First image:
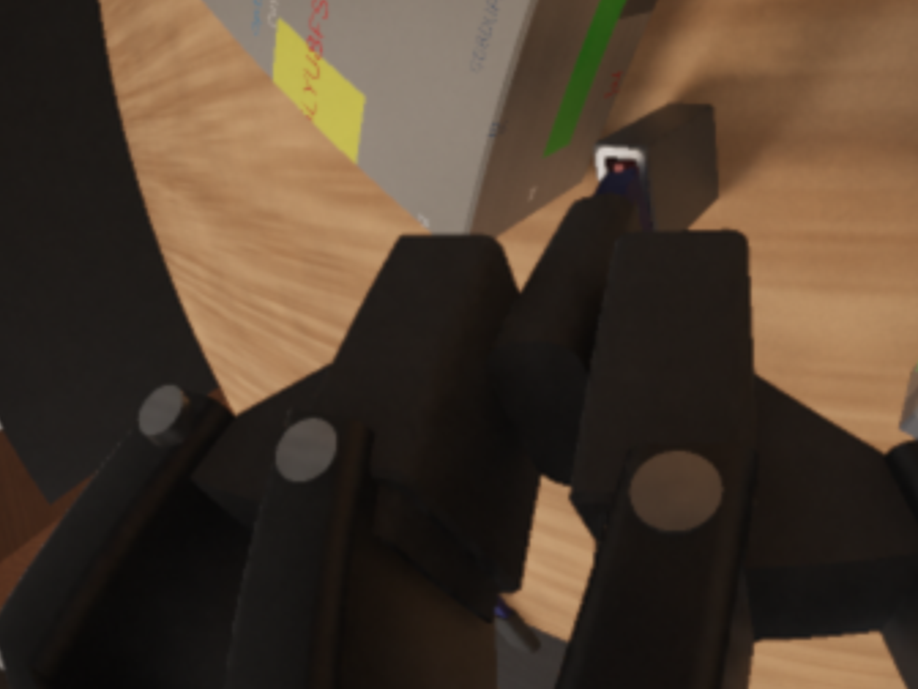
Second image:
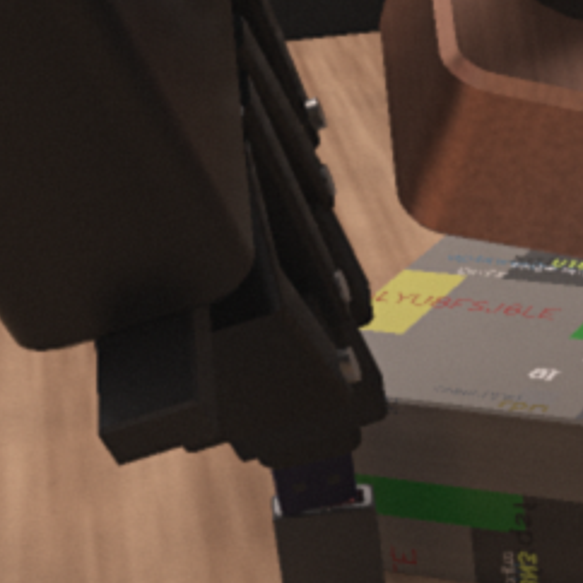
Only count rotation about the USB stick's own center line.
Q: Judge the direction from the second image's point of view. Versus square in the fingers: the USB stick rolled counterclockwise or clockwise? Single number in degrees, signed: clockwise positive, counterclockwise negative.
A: -8
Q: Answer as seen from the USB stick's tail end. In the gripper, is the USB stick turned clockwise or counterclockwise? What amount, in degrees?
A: counterclockwise, 8°
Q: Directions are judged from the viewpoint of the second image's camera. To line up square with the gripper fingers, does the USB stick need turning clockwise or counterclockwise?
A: clockwise
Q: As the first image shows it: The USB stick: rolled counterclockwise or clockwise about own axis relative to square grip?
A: counterclockwise
